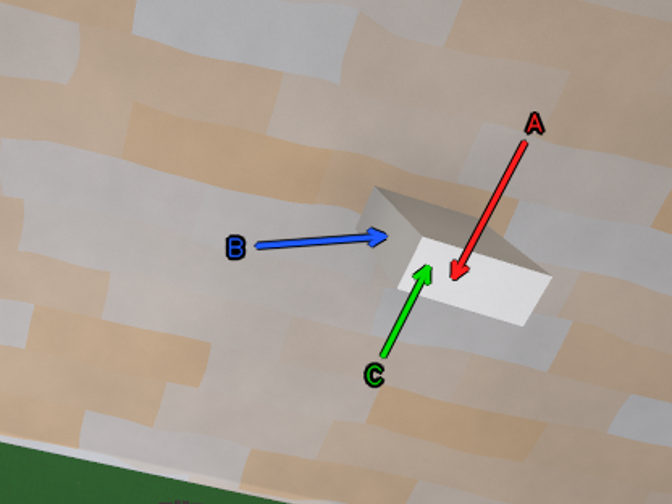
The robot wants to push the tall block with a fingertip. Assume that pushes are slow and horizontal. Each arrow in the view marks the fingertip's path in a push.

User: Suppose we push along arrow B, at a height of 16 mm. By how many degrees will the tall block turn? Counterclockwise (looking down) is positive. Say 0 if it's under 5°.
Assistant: 0
